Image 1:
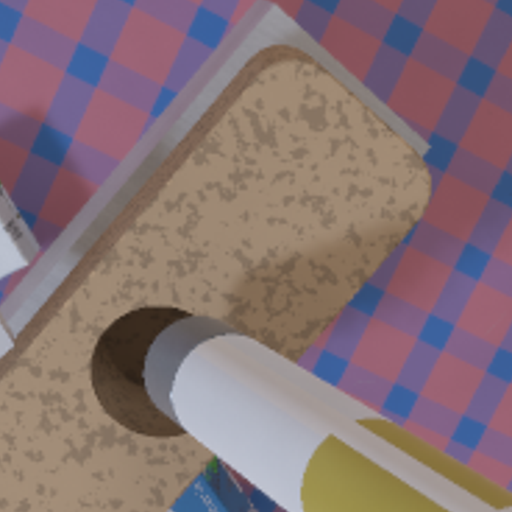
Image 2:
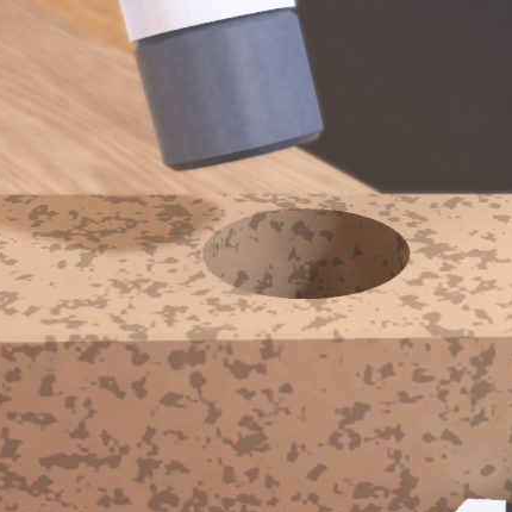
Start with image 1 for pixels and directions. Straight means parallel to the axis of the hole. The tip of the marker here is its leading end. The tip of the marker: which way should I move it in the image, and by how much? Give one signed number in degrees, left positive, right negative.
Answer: -21.3°
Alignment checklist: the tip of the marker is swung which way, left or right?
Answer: left
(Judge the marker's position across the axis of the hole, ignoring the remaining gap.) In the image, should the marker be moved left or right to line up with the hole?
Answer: Left
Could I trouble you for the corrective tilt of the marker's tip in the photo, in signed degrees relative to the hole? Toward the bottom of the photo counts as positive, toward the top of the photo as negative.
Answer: +2.1°
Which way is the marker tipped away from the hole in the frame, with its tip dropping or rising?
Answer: rising
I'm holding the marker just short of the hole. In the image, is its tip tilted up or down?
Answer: Up
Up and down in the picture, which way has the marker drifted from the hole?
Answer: Up
